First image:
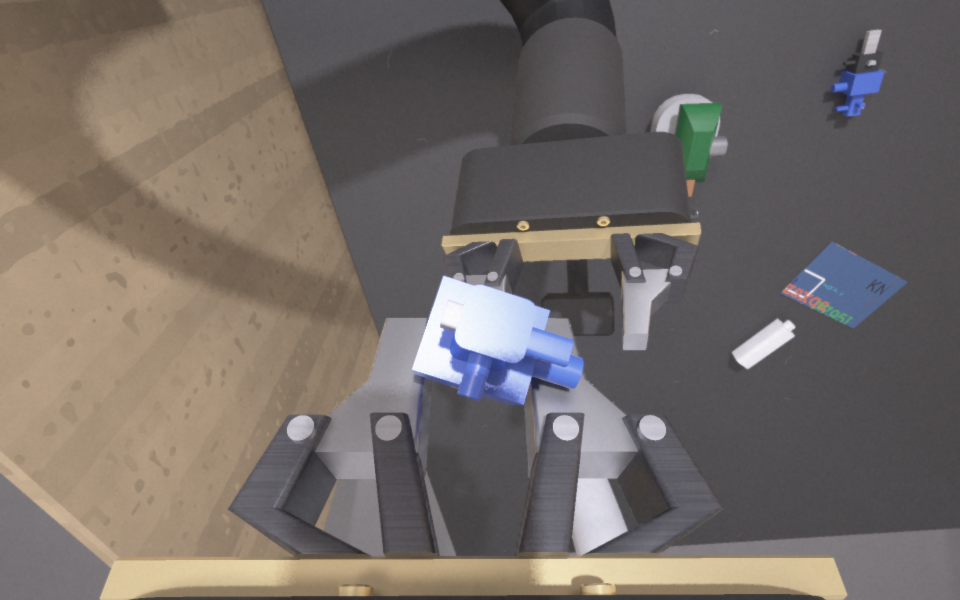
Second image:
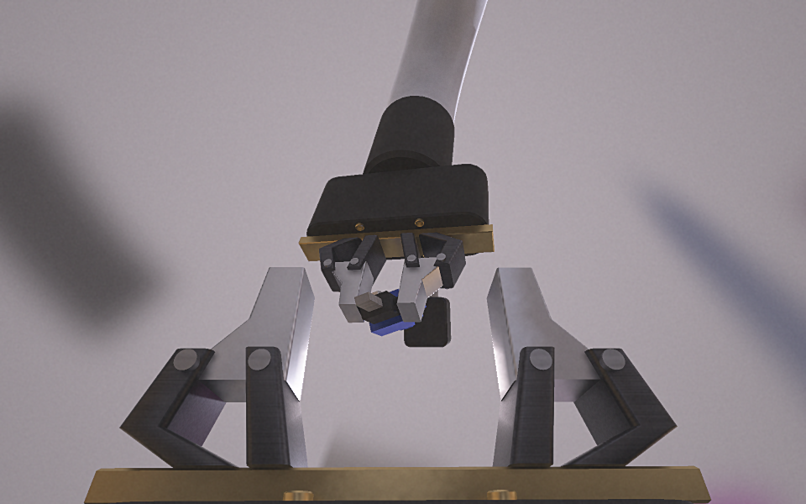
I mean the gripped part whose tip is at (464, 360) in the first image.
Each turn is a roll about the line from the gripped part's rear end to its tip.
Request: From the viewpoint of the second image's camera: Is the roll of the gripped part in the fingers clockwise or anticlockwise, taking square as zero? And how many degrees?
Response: anticlockwise, 17.0°
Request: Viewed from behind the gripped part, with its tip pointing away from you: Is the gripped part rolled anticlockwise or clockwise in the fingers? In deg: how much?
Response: clockwise, 17.0°
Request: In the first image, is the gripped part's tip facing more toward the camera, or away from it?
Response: away
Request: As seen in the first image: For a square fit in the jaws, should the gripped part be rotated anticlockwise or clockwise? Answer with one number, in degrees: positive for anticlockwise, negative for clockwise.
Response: +17.0
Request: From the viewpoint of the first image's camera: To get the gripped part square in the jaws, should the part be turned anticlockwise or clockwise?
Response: anticlockwise
